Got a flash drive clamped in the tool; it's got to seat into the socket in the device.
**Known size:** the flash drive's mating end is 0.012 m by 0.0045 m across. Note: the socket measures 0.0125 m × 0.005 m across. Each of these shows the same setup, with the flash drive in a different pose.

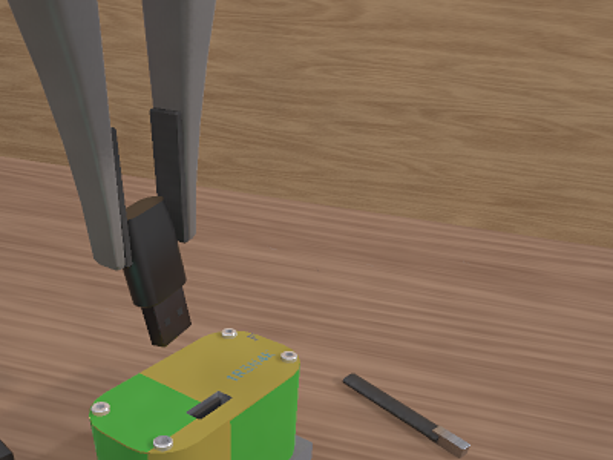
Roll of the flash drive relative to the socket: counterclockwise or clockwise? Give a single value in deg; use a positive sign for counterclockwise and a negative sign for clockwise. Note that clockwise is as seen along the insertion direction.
6
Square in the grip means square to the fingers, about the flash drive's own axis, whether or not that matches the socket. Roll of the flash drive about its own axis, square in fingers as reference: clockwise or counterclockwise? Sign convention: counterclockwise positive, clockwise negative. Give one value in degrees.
6
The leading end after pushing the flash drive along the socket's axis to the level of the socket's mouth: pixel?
[175, 371]
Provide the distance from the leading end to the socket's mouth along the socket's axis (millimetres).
11 mm

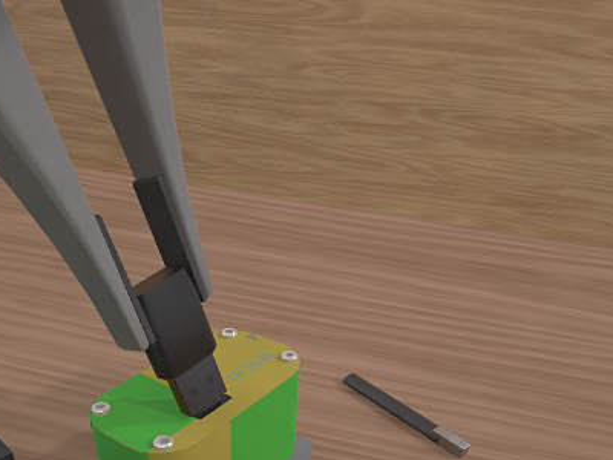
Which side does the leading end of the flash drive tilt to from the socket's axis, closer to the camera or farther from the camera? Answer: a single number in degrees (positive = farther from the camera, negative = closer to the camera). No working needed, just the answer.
-3
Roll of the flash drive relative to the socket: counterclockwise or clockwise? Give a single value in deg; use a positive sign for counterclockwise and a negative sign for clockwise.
-10
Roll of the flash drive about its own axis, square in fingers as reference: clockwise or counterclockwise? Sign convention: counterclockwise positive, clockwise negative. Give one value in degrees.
-12
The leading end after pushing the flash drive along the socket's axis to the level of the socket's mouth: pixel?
[204, 408]
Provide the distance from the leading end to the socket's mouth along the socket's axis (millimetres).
2 mm

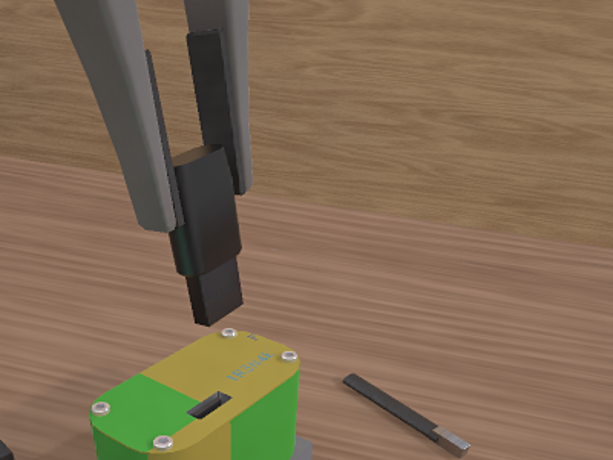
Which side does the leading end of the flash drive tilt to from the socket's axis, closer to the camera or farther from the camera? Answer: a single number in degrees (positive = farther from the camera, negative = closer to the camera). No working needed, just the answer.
-1
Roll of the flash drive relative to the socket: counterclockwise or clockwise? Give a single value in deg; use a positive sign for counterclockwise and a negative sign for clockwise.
0
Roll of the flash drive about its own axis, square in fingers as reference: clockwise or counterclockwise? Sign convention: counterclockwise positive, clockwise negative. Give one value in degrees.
0
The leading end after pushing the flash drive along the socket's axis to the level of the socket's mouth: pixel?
[222, 408]
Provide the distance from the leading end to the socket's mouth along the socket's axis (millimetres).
25 mm

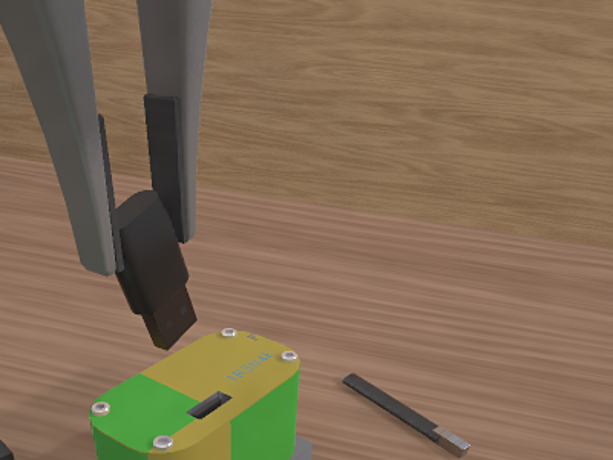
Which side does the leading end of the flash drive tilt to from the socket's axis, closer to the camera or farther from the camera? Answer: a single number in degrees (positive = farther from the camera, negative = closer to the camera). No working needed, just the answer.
11
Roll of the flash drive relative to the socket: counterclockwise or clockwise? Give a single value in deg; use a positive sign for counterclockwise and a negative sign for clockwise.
2
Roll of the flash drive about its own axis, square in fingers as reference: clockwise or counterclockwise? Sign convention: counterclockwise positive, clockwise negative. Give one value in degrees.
0
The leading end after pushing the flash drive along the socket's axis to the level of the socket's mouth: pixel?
[180, 389]
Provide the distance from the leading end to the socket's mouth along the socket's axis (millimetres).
16 mm

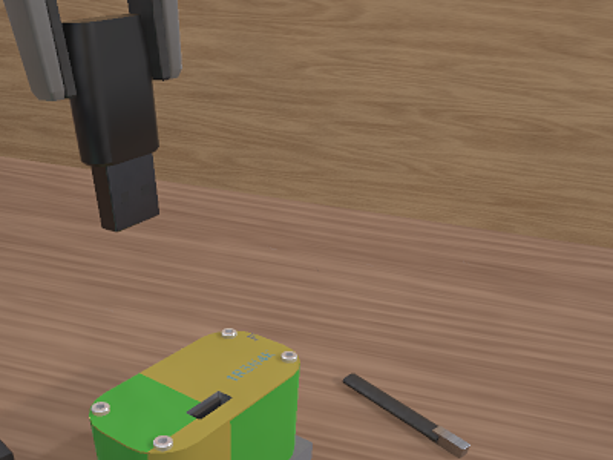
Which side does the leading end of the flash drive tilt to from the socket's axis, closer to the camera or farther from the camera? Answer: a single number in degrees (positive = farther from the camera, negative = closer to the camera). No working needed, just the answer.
0
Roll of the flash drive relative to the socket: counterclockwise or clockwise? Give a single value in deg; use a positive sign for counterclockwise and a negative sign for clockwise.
1
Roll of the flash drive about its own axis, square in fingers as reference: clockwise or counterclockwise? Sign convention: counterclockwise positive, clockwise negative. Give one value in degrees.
14
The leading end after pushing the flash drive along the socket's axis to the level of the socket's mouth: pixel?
[153, 414]
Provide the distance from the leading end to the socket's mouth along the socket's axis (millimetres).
47 mm

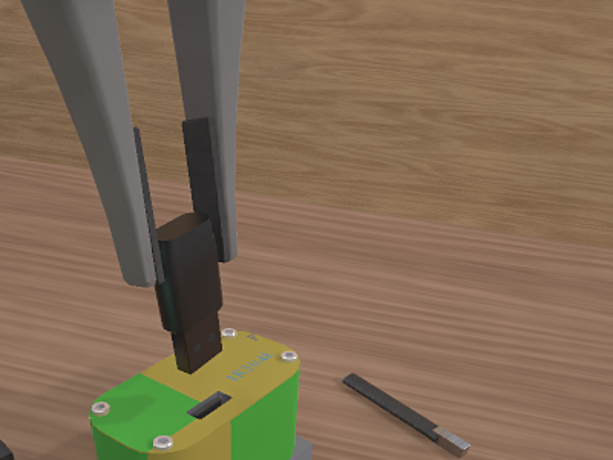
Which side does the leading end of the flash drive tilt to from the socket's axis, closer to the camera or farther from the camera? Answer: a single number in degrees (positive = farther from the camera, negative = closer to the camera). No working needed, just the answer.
3
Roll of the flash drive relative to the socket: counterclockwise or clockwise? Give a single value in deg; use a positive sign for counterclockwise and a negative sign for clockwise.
1
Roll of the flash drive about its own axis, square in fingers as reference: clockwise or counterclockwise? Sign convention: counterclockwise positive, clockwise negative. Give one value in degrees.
6
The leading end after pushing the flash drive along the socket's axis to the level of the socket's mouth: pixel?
[202, 401]
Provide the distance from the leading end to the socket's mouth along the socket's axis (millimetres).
12 mm

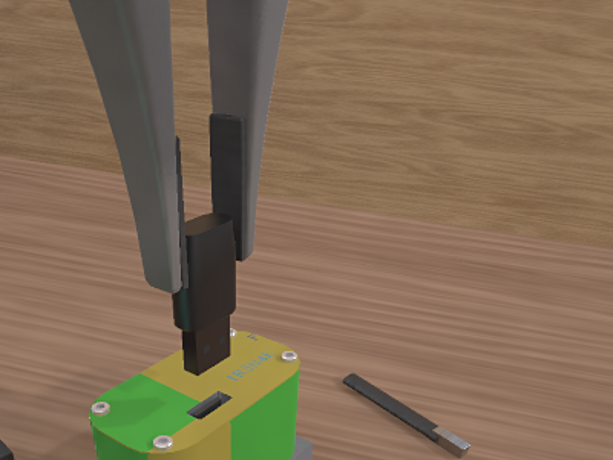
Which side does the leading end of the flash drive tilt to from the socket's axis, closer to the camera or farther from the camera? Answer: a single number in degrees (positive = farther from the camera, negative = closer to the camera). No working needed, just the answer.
0
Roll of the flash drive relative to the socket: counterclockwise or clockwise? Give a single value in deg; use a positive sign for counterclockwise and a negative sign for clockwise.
0
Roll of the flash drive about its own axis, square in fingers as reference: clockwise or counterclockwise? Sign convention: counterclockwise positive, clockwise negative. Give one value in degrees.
0
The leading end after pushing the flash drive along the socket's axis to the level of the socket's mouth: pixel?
[209, 404]
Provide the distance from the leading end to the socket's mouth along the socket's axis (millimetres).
12 mm

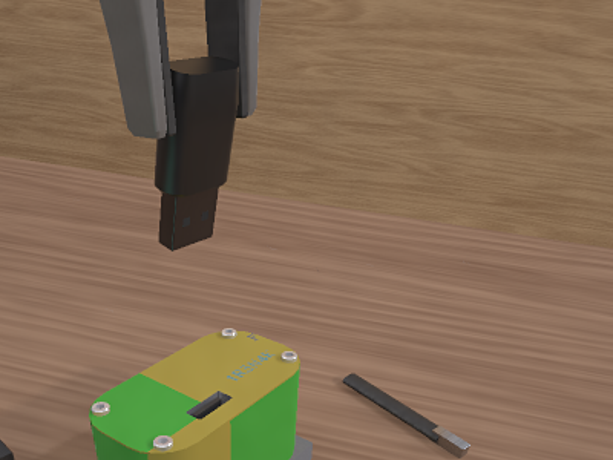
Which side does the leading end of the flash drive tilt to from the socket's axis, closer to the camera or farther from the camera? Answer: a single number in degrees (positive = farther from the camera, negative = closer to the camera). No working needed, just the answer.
8
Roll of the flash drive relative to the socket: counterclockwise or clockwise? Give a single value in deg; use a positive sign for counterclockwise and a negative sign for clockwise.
-4
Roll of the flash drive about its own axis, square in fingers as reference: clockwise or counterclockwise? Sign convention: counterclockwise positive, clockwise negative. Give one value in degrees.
0
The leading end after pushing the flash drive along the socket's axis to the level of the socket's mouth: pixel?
[195, 396]
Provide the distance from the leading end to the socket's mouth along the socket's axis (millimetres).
40 mm
